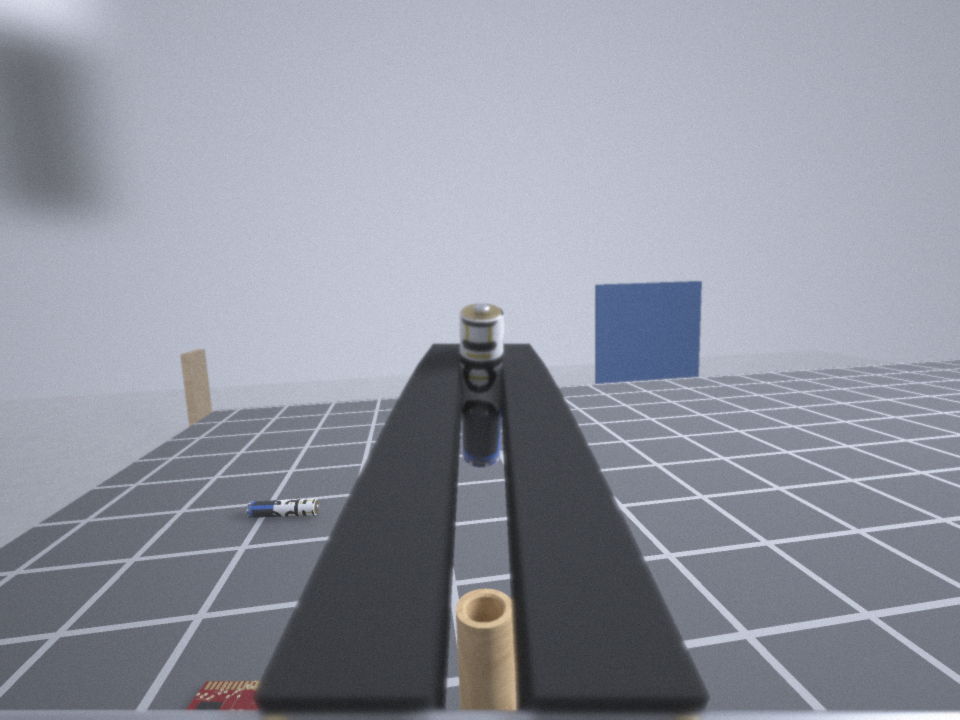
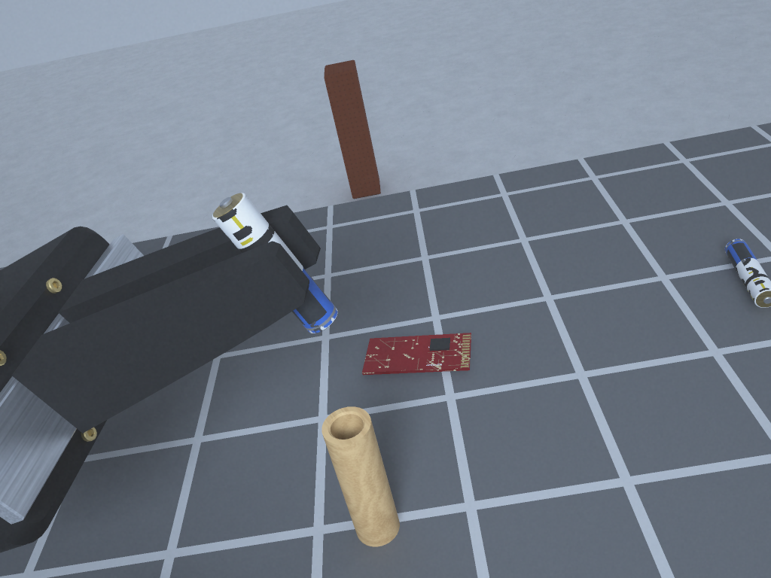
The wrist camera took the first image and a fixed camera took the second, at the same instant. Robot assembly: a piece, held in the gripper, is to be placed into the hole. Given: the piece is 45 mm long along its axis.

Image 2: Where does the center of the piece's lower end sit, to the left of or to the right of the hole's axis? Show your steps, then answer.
Lower end at (323, 320), hole at (346, 425)
Gap along the axis ≈ 44.2 mm
Pushed straight in, it lands at (354, 426)
Its miss has a component of 8.0 px right
Scale that way ≈ 3.07 px/mm
Offset = 8.0 / 3.07 = 2.6 mm
Final answer: right

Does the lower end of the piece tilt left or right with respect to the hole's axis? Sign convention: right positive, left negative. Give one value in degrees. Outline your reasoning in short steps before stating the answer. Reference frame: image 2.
Lower end at (323, 320)
30 mm back along its center line: (260, 244)
If it were straight, that would be at (296, 232)
The difference has a component of 38.5 px left
At about 3.79 px/mm, that's 38.5 / 3.79 = 10.2 mm
Its upper end leans asin(10.2 / 30) = 20° that way, so its lower end points right
Final answer: 20

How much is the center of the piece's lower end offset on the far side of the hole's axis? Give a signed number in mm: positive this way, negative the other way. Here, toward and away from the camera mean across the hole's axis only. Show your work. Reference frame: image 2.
Image 2: lower end at (323, 320), hole at (346, 425)
Image 1: lower end at (481, 455), hole at (484, 607)
Let g be the gap along the axis, d the offset away from image 2's camera, and s the offset to the right in image 2
s ≈ 2.6 mm
In image 2 it looks 30.3 mm out along the axis: 0.71 g + 0.7 d - 0.01 s = 30.3
In image 1 it looks 37.3 mm out along the axis: 0.8 g - 0.2 d + 0.56 s = 37.3
Solving: g = 44.4 mm, d = -1.7 mm
Final answer: -1.7

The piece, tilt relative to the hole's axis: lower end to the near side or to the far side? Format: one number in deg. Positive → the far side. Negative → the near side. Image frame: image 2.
-6

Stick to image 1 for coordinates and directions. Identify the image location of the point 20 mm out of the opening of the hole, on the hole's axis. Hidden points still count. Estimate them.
(482, 542)

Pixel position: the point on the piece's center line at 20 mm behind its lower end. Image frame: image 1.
(481, 396)

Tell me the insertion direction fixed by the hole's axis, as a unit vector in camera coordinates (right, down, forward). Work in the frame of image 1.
[0.03, 0.99, 0.14]

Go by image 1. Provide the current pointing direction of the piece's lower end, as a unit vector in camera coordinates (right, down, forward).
[0.00, 0.88, 0.48]

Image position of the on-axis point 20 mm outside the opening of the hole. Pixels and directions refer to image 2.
(332, 380)

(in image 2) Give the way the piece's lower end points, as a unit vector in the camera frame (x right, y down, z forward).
[0.51, 0.70, 0.49]

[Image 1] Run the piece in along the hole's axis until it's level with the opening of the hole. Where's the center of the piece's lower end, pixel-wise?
(486, 600)

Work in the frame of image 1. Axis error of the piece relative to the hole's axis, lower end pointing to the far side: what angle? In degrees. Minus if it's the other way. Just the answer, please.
21
